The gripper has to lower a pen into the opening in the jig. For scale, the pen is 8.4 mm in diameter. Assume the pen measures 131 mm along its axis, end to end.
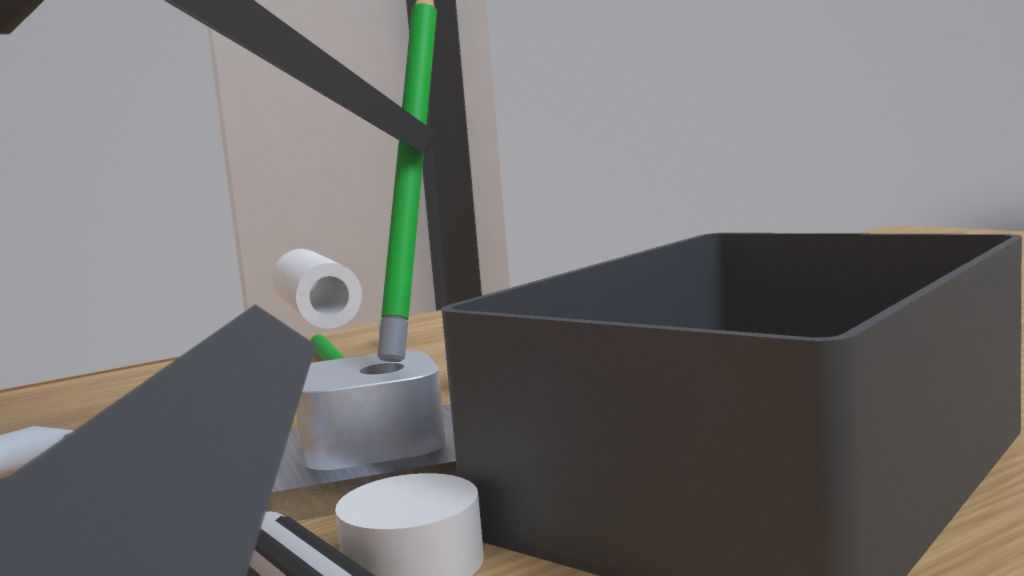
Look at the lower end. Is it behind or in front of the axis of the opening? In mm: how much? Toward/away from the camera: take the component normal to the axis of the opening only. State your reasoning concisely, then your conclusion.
Lower end at (390, 360), opening at (382, 368)
Gap along the axis ≈ 3.2 mm
Pushed straight in, it lands at (391, 370)
Its miss has a component of 3.1 px toward the viewer
Scale that way ≈ 0.77 px/mm
Offset = 3.1 / 0.77 = 4.0 mm
=> 4.0 mm in front
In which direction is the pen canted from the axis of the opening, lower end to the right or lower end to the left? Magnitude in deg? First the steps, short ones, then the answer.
Lower end at (390, 360)
50 mm back along its center line: (405, 204)
If it were straight, that would be at (373, 194)
The difference has a component of 32.6 px to the right
At about 3.31 px/mm, that's 32.6 / 3.31 = 9.8 mm
Its rear end leans asin(9.8 / 50) = 11° that way, so its lower end points to the left
=> 11° left
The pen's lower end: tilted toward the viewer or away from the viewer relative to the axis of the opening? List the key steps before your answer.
If it were straight, the pen would be seen about 77° from end-on
It's seen about 100° from end-on
Its rear end leans 100 - 77 = 23° away from the viewer, so its lower end points toward the viewer
=> toward
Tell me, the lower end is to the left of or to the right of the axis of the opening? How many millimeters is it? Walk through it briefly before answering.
Lower end at (390, 360), opening at (382, 368)
Gap along the axis ≈ 3.2 mm
Pushed straight in, it lands at (391, 370)
Its miss has a component of 9.6 px to the right
Scale that way ≈ 3.32 px/mm
Offset = 9.6 / 3.32 = 2.9 mm
=> 2.9 mm right
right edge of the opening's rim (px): (404, 366)
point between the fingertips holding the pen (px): (425, 141)
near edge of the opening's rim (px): (382, 373)
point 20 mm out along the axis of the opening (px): (375, 304)
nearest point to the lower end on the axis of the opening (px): (380, 358)
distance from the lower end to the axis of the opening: 4.9 mm
